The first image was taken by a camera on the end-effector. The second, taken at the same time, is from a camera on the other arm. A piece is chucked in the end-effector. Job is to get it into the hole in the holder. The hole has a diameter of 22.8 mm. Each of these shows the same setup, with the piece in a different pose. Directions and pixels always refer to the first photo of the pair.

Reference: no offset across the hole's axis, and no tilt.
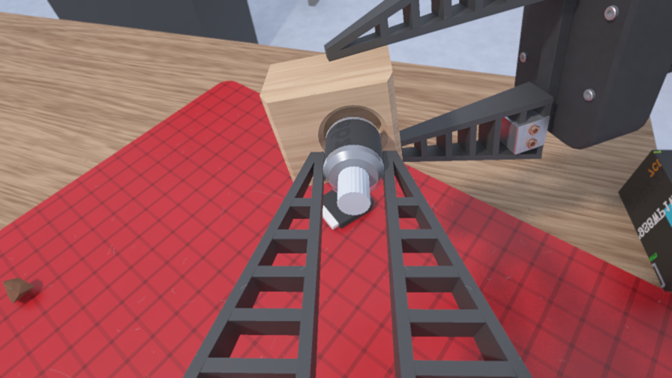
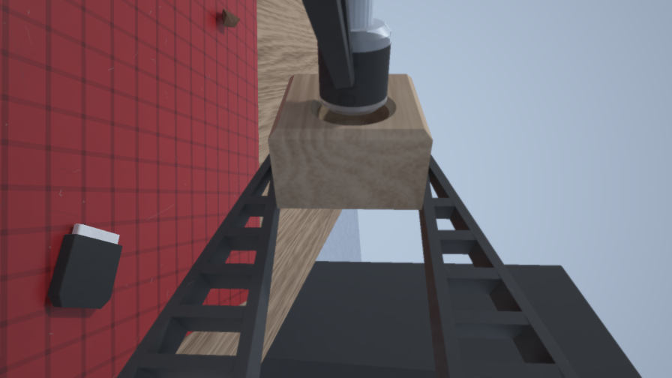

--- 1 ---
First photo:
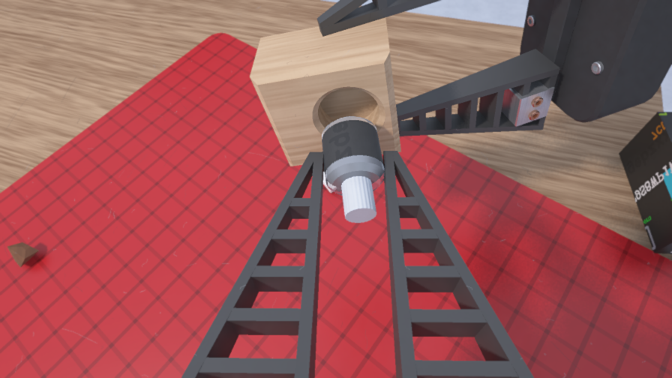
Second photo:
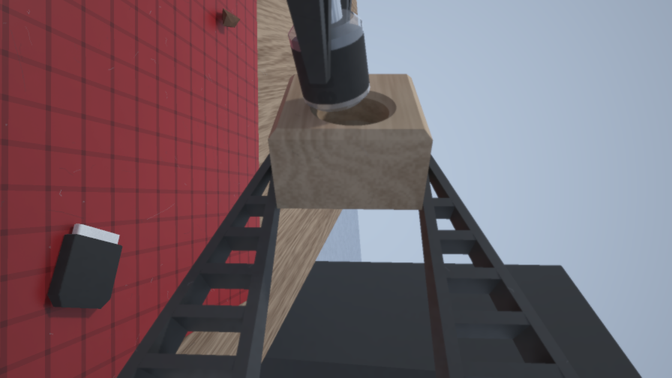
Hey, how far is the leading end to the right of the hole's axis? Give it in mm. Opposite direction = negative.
0
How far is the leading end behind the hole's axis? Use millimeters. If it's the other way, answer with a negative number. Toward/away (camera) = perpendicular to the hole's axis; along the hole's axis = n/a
5
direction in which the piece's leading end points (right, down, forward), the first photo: [-0.09, -0.85, 0.52]

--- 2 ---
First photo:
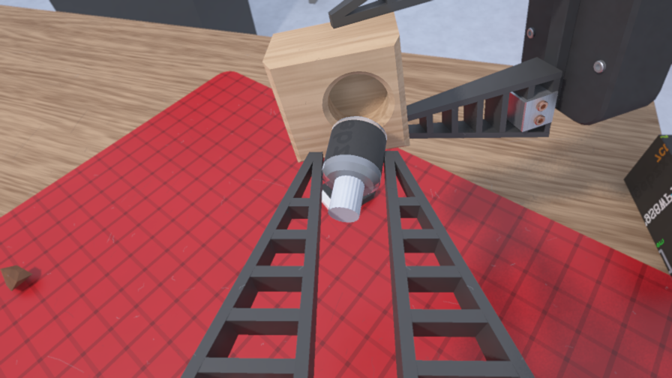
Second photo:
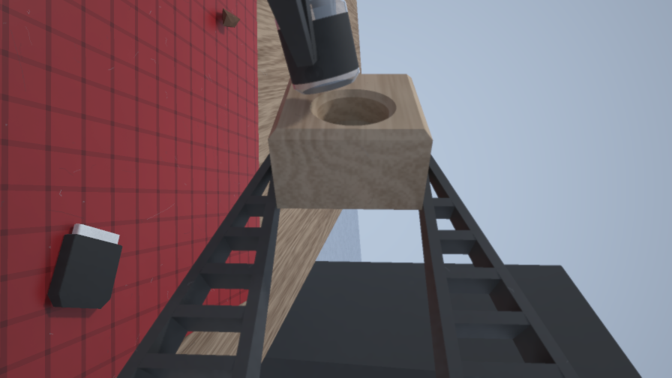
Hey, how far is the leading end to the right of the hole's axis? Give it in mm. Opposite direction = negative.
0
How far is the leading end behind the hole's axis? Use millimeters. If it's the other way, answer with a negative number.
8
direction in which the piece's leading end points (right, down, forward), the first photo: [0.18, -0.84, 0.51]

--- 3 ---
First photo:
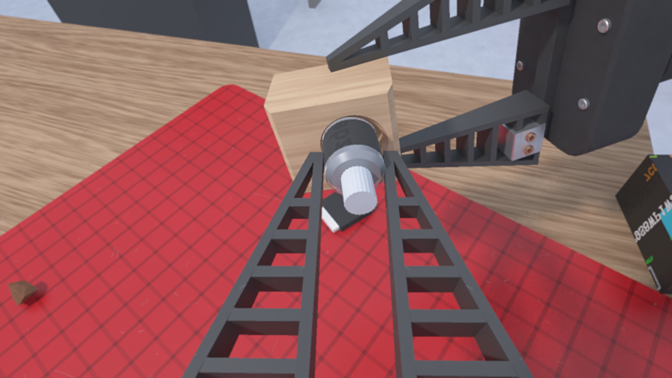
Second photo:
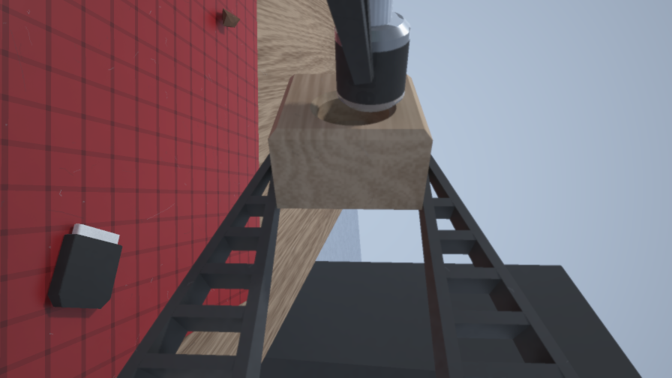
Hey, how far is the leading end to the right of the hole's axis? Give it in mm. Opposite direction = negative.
-2
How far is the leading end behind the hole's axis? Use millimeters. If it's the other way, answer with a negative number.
-5
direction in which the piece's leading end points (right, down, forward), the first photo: [-0.08, -0.68, 0.73]

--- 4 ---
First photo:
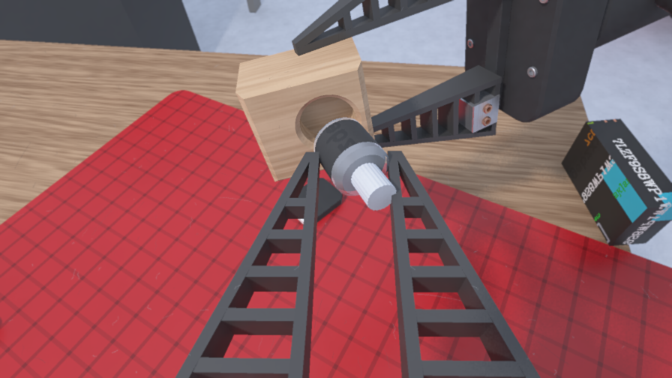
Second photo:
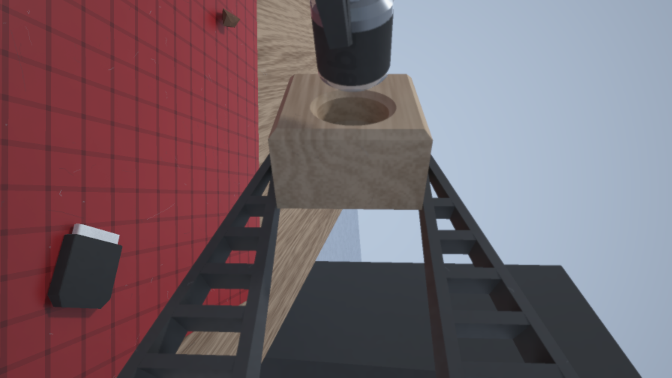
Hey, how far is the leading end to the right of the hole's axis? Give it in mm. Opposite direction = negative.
2
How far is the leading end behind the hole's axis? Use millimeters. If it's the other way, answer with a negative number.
0
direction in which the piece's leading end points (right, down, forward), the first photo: [-0.39, -0.61, 0.69]

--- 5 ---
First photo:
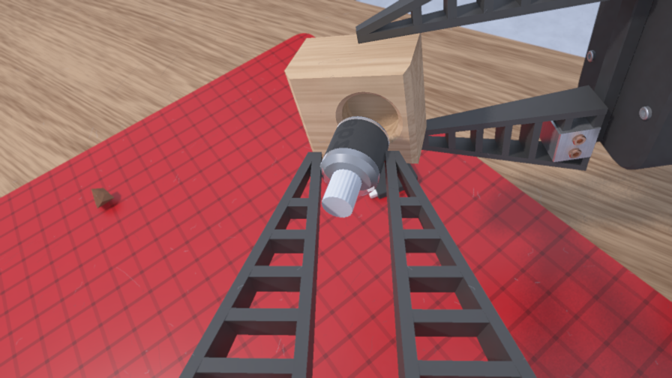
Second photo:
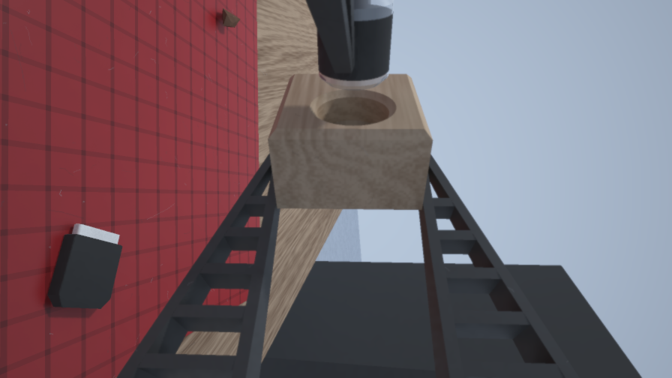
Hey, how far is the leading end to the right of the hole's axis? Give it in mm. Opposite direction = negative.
0
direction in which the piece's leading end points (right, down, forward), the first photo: [0.28, -0.73, 0.62]
